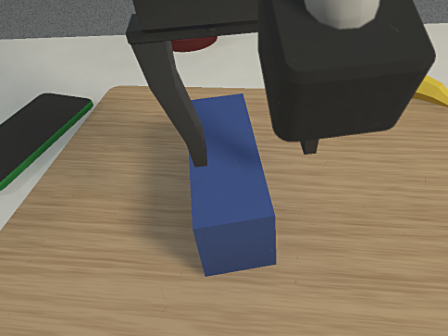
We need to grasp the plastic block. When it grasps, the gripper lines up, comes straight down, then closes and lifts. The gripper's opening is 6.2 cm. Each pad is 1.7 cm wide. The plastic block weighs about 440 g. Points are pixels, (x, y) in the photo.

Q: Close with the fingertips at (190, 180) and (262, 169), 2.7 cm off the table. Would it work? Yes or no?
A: Yes
